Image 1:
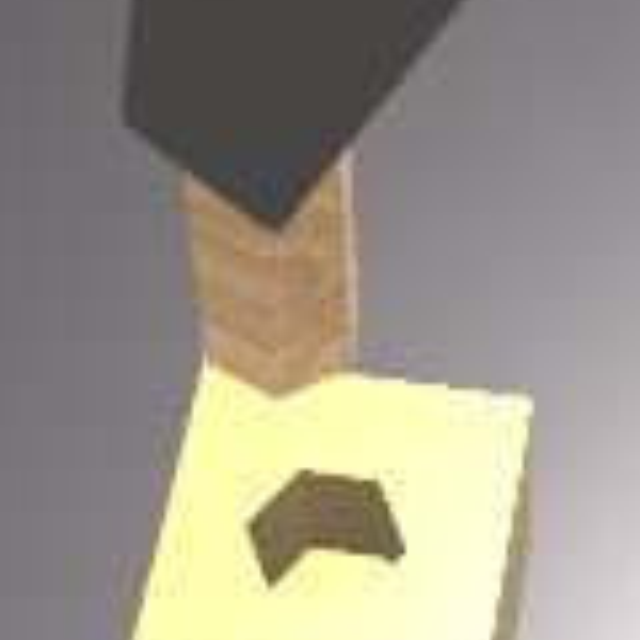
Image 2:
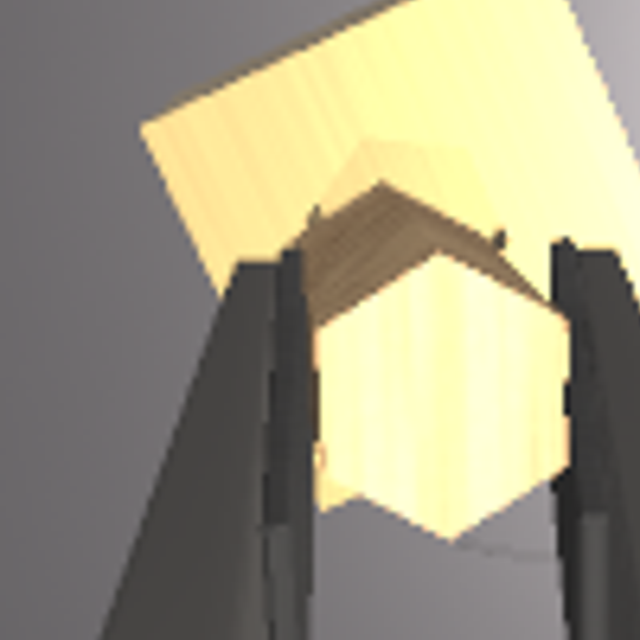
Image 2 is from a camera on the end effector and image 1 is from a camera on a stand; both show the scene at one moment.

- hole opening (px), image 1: (325, 537)
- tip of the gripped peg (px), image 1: (283, 332)
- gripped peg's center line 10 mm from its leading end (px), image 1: (277, 263)
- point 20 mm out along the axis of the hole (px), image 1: (313, 442)
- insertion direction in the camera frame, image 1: [0.06, 0.56, 0.83]
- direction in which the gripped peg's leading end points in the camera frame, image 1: [0.04, 0.63, 0.77]
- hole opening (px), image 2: (406, 232)
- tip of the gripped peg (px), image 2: (386, 290)
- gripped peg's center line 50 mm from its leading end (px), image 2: (443, 396)
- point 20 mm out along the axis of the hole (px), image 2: (401, 267)
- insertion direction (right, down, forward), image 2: [0.03, -0.26, 0.96]
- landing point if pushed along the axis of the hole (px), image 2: (398, 217)
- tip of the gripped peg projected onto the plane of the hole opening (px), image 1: (312, 536)

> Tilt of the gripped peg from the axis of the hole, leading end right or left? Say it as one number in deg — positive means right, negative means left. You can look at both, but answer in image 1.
-2

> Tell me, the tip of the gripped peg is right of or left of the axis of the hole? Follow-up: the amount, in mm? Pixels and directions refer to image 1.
left, 1 mm

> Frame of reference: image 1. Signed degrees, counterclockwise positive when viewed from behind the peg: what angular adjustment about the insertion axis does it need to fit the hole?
+23

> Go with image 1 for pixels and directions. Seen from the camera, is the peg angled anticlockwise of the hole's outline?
No

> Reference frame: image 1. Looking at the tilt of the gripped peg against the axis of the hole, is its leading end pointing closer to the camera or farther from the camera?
closer
